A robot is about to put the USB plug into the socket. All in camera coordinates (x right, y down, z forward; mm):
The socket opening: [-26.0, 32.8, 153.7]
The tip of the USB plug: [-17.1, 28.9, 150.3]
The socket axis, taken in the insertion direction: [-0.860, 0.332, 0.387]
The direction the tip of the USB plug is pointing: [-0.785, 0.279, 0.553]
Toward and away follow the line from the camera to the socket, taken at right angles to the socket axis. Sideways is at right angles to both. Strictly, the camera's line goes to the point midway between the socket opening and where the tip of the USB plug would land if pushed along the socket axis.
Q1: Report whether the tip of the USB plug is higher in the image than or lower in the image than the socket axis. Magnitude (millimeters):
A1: higher, 0.5 mm
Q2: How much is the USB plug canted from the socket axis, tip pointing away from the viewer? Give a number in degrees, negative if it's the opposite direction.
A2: 11
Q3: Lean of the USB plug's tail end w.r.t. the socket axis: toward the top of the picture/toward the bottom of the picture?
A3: down
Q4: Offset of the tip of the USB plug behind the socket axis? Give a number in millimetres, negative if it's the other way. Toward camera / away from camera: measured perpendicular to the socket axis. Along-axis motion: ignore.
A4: 0.5
